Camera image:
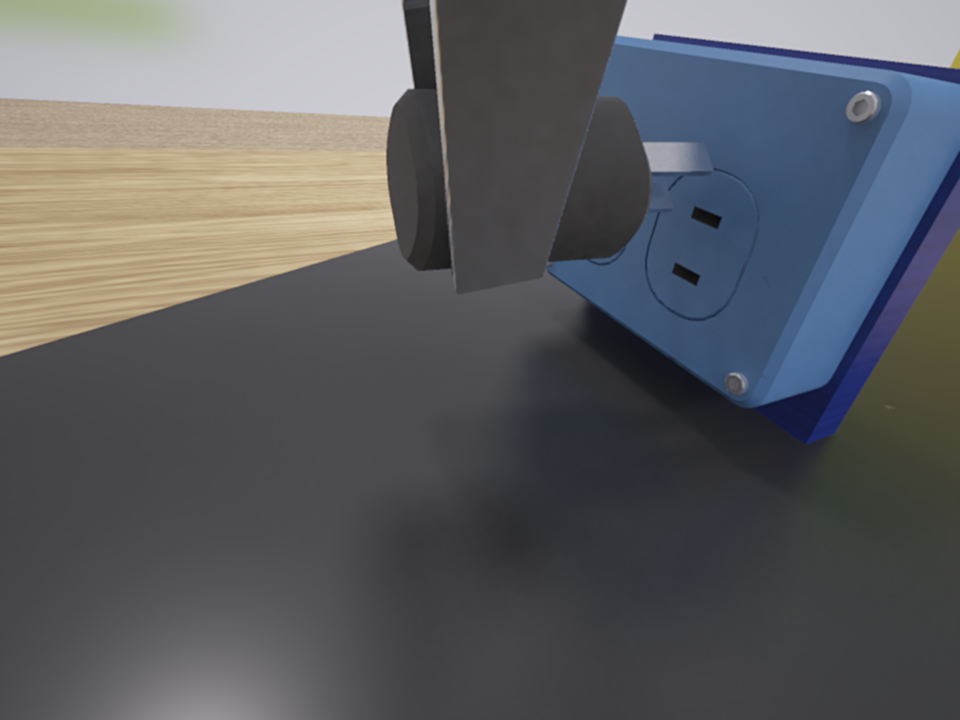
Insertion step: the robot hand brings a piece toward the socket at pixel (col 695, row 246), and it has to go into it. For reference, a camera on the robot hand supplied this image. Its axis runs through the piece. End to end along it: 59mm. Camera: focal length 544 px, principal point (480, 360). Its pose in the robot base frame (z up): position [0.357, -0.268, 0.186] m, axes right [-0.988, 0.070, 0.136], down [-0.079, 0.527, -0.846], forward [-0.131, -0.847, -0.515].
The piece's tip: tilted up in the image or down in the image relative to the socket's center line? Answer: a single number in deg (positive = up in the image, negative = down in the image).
0
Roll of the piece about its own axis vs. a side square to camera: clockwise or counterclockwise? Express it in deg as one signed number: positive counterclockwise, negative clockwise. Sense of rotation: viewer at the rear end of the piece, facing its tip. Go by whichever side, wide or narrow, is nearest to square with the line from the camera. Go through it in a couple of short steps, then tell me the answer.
Across its tip, its midline runs from (682, 165) to (692, 192)
Square to the camera, that would run from (689, 162) to (686, 195)
So it's rolled about 34° counterclockwise
So: +34
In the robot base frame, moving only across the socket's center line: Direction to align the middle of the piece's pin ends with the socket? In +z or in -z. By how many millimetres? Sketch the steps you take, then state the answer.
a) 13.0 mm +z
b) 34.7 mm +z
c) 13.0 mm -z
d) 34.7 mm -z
Move down in the image ≈ 13.6 mm, along [-0.14, 0.30, -0.94]
Move away from the camera ≈ 0.7 mm, along [0.40, -0.86, -0.33]
z: 13.6 × -0.94 + 0.7 × -0.33 = -13.0 mm
So: c
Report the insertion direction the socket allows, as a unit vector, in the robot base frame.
[-0.91, -0.42, 0.00]
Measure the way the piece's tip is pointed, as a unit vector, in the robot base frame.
[-0.96, -0.26, 0.07]
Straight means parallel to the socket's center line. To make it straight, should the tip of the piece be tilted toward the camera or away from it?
The tip should be tilted 10° away from the camera.
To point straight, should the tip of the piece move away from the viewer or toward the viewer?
away
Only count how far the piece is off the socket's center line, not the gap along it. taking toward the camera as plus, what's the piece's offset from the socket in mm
+0.7 mm
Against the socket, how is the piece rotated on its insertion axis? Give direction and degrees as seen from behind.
Clockwise 40°
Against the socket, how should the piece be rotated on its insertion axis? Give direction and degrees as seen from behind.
Anticlockwise 40°
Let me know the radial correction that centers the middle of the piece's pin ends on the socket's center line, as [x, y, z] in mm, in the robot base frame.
[-1.6, 3.5, -13.1]
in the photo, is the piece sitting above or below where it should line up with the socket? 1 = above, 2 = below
1
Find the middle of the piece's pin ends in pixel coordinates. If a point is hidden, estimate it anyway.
(687, 179)
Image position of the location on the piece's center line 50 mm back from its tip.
(450, 183)
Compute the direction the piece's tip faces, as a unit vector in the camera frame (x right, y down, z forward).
[0.94, -0.12, 0.31]
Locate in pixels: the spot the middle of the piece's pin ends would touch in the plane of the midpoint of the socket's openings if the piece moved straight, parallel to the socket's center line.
(702, 179)
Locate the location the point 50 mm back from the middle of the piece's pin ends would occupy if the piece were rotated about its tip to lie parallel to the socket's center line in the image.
(471, 176)
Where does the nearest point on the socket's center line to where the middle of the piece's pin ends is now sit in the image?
(680, 247)
